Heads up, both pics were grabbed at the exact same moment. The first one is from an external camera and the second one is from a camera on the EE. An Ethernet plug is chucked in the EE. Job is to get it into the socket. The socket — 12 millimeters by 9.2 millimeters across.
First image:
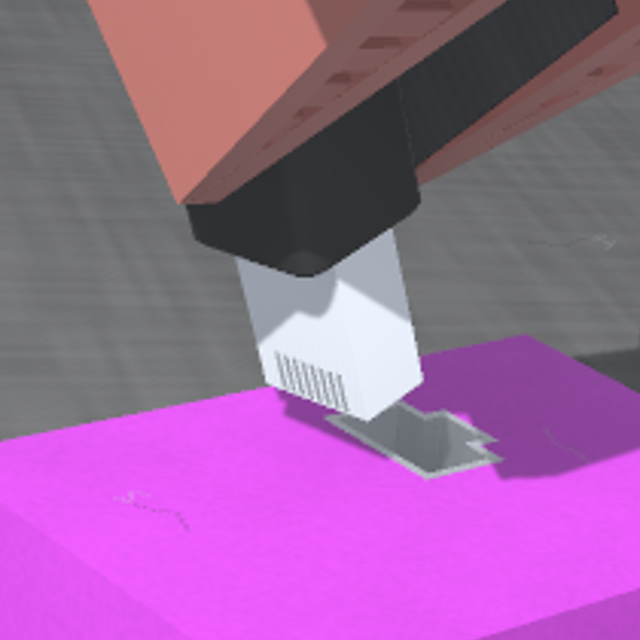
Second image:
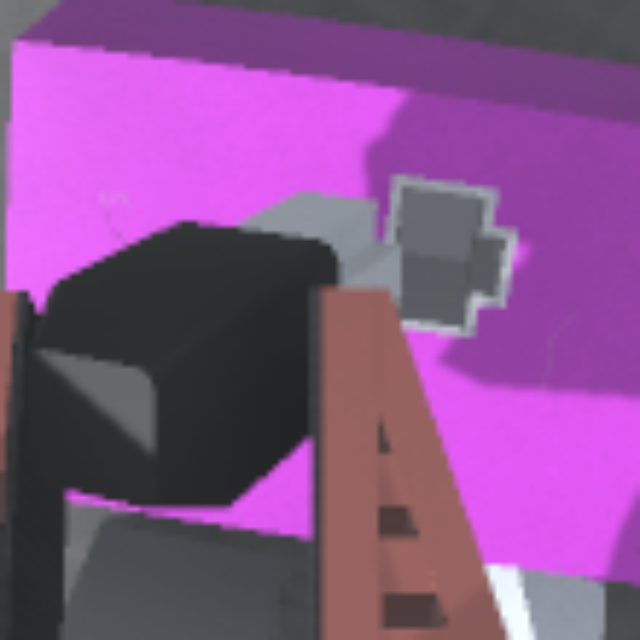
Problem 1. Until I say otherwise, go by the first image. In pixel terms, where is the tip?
[345, 385]

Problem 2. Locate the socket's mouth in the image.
[413, 438]

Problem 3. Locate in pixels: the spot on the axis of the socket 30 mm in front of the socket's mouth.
[456, 96]

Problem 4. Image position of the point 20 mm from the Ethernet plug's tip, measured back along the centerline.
[296, 167]

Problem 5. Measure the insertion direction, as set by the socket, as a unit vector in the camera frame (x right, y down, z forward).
[-0.15, 0.89, 0.43]

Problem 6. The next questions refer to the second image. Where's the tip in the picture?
[338, 265]

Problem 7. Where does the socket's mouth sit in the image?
[434, 257]

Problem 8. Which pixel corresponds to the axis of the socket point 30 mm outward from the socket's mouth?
[417, 428]

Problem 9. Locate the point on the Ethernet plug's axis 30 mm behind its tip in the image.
[148, 390]

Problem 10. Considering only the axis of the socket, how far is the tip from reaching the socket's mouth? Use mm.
6.1 mm

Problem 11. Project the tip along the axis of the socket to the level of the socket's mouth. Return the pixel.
[345, 237]

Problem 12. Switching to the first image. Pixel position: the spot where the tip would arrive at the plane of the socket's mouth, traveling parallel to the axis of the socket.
[337, 452]

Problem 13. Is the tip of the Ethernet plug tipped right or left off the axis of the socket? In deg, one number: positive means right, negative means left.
16

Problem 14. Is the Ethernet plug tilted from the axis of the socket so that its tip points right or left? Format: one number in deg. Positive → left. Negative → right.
-16

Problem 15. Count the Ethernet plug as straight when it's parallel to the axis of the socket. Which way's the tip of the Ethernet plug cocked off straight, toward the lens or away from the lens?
Away

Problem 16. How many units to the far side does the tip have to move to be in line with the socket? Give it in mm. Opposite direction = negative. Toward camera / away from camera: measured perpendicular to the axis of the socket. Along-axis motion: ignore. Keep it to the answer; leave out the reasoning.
4.7

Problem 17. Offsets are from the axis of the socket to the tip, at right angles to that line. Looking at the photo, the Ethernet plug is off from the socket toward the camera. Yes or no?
Yes
